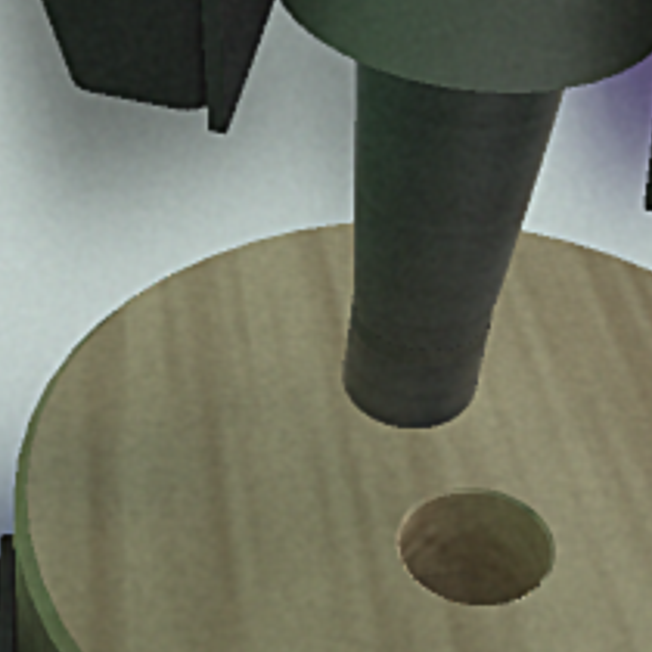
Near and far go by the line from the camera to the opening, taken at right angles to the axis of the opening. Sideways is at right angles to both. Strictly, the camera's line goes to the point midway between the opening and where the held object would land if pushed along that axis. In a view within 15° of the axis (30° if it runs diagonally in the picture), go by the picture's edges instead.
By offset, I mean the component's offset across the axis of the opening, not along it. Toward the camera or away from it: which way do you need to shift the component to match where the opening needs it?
Toward
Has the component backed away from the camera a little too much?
Yes
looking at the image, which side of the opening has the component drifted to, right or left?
left
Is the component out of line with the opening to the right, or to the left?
left
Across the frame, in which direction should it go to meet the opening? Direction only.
right
